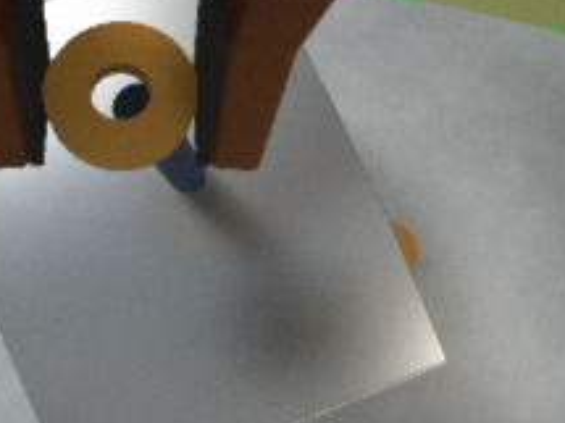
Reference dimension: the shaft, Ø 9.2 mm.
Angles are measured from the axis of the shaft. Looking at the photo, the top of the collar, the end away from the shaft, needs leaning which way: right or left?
left
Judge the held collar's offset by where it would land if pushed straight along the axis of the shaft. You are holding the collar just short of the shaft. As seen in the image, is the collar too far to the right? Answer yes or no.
No
